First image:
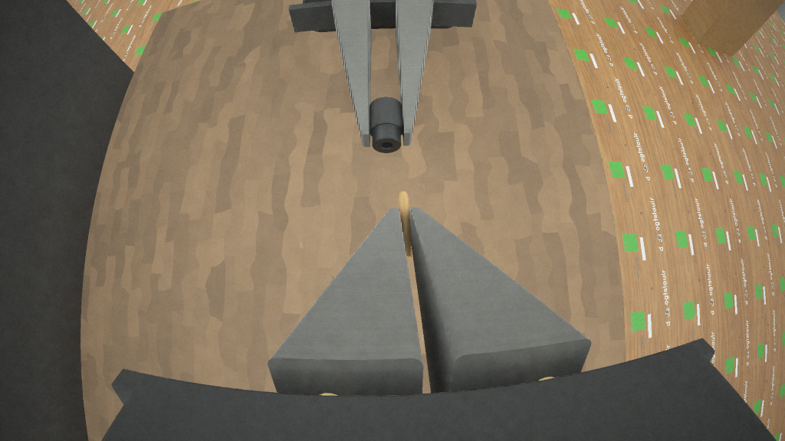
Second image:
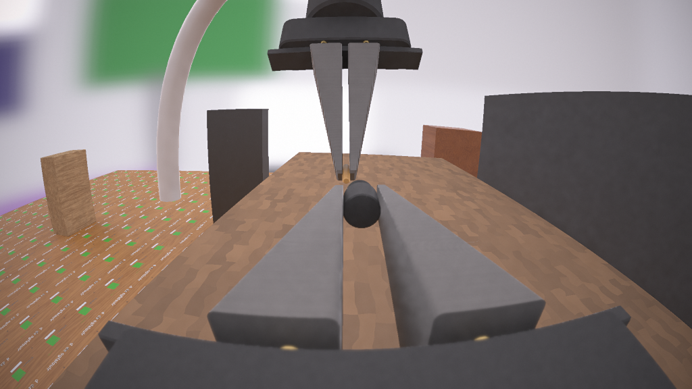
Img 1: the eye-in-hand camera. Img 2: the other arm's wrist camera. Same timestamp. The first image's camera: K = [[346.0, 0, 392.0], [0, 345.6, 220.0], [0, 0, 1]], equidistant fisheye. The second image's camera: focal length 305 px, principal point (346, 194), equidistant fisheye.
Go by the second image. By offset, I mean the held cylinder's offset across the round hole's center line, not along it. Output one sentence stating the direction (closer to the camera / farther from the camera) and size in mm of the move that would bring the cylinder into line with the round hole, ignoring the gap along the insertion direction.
Move it 1.5 mm closer to the camera.
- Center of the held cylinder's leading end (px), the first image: (403, 192)
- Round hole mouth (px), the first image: (386, 145)
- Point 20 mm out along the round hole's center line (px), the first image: (387, 182)
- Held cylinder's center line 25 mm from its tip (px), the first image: (405, 244)
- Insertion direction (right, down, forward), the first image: [-0.03, -0.94, 0.35]
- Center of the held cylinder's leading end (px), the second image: (346, 181)
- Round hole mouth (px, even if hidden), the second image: (359, 192)
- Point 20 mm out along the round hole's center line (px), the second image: (358, 180)
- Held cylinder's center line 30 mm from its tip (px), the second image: (346, 167)
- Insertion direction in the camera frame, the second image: [0.00, 0.35, -0.93]
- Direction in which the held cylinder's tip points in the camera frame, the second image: [0.00, 0.35, -0.93]
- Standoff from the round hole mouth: 24.8 mm
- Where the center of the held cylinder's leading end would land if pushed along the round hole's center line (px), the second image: (346, 196)
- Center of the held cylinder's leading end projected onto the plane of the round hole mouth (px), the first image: (400, 147)
